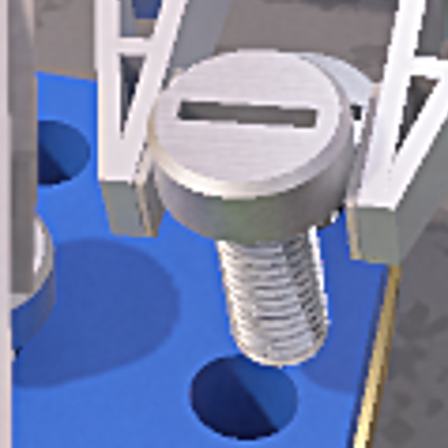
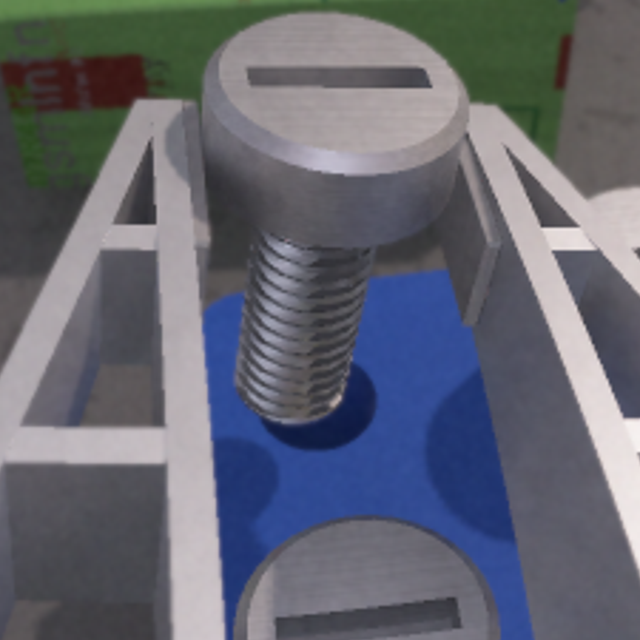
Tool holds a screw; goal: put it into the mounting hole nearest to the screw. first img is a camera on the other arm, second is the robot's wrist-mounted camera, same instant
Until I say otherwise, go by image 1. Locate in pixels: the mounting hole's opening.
(243, 396)
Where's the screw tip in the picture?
(280, 330)
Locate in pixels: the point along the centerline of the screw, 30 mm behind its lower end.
(249, 131)
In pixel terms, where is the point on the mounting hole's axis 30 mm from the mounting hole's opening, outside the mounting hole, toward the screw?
(256, 196)
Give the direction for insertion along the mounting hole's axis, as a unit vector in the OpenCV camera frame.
[0.07, 0.75, 0.66]
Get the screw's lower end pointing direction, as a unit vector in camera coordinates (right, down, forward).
[0.22, 0.71, 0.66]
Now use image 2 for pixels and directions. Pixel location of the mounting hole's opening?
(316, 400)
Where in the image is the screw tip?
(289, 384)
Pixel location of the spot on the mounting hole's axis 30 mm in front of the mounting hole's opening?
(316, 168)
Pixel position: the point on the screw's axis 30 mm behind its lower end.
(335, 103)
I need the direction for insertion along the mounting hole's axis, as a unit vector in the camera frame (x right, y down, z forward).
[0.16, 0.71, 0.68]
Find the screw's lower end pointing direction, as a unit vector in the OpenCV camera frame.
[0.02, 0.77, 0.64]
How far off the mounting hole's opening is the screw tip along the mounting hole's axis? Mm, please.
7.6 mm
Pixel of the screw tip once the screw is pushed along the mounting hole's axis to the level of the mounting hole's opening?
(289, 432)
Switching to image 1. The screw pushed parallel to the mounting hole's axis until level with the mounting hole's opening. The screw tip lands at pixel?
(276, 378)
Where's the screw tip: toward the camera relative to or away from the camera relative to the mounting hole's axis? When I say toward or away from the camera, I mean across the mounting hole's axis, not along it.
away
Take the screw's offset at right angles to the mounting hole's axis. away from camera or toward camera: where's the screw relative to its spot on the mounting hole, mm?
away from camera, 2.9 mm
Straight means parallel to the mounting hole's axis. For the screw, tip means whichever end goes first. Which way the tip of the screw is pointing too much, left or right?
It points too much to the right.
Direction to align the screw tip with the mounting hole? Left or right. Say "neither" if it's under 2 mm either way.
left
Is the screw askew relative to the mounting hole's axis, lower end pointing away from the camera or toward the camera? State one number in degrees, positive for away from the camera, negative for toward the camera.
3
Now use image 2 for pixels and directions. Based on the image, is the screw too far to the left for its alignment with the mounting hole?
Yes
